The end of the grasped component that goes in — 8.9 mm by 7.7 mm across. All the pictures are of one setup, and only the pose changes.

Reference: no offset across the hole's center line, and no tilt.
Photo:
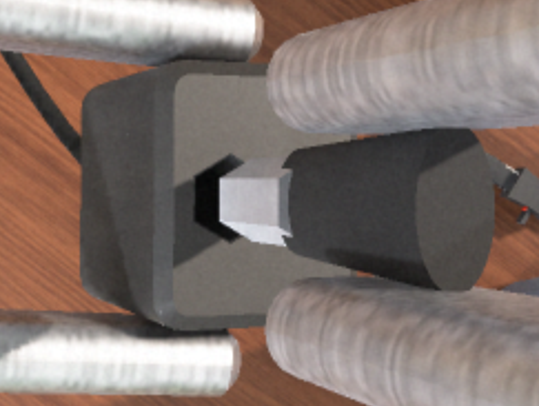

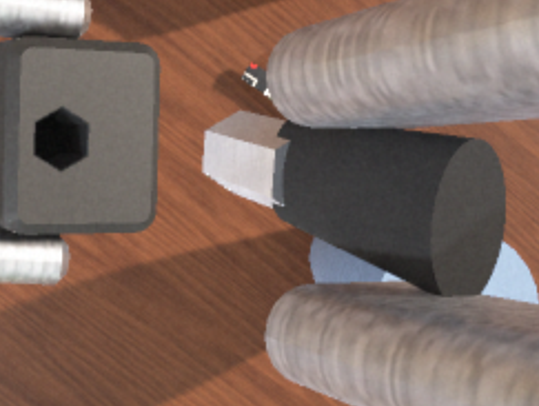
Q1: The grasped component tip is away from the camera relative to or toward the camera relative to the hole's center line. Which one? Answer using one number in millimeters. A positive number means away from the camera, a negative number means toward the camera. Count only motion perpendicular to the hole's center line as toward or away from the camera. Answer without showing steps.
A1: 0.0

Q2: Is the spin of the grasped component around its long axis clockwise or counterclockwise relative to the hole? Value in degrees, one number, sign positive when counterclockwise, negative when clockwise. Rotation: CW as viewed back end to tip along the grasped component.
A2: 0.0

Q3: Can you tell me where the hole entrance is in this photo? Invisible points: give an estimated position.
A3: (61, 139)

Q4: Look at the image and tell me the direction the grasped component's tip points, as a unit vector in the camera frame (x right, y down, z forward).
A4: [-0.43, -0.13, 0.89]

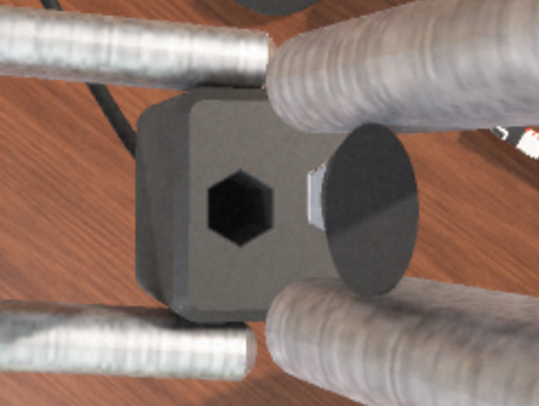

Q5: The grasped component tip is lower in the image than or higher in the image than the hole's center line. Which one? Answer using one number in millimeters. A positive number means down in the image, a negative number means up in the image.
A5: -2.1

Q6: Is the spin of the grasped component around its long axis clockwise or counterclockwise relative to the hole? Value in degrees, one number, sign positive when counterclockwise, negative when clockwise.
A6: 0.0

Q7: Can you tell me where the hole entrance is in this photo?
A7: (240, 208)

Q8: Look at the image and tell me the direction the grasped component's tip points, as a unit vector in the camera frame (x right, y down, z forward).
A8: [0.05, 0.01, 1.00]

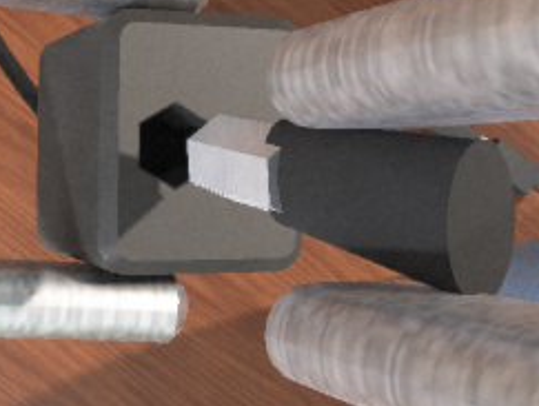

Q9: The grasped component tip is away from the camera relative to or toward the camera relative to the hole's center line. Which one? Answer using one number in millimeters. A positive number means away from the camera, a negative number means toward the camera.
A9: +1.4

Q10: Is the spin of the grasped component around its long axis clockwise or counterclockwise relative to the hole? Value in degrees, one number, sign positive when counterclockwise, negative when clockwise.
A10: +7.9

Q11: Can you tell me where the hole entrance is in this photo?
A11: (175, 145)

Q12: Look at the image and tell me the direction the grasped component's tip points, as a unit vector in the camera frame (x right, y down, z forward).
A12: [-0.50, -0.12, 0.86]

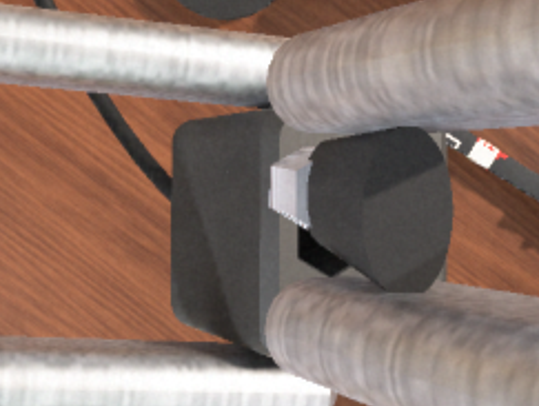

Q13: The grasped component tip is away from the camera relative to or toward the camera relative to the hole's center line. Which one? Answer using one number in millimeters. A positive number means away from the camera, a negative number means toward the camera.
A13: -8.4

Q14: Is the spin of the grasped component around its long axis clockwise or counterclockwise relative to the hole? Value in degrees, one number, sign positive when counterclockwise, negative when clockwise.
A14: -0.1

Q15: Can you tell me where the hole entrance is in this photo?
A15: (331, 236)

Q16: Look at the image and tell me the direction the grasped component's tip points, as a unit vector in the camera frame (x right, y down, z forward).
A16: [-0.12, -0.01, 0.99]
